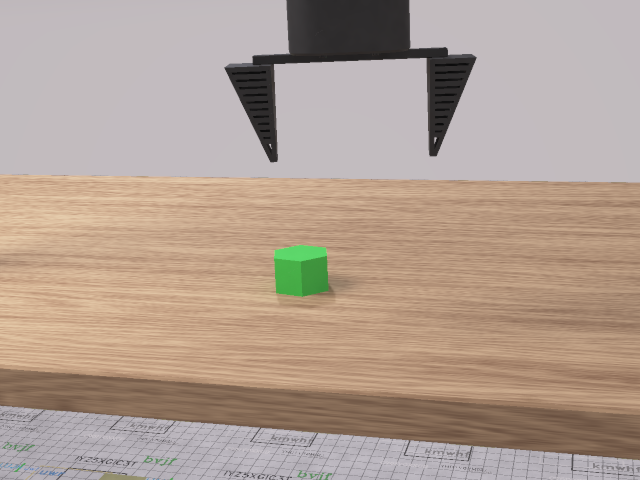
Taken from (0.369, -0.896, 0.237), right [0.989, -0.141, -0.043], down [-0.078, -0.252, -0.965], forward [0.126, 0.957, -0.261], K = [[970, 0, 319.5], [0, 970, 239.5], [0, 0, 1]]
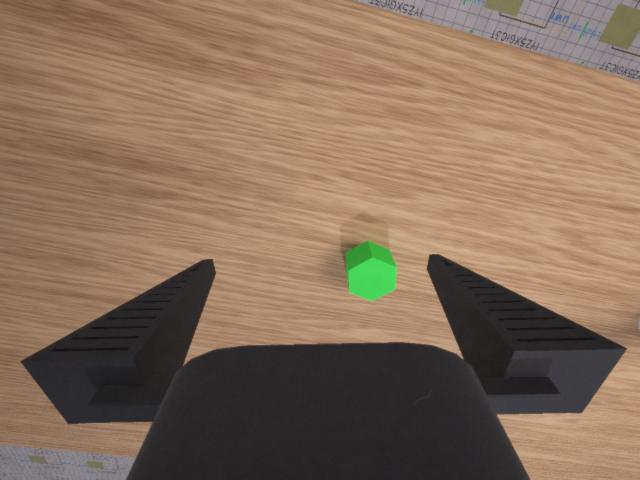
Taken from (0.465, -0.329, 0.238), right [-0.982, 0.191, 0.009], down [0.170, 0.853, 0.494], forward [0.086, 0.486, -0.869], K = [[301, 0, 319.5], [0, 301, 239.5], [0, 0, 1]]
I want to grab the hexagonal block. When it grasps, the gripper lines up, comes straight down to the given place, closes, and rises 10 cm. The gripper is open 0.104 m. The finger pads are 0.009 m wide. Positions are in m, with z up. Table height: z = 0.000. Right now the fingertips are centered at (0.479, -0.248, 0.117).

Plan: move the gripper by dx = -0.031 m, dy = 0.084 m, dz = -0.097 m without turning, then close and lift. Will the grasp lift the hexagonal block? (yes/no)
yes
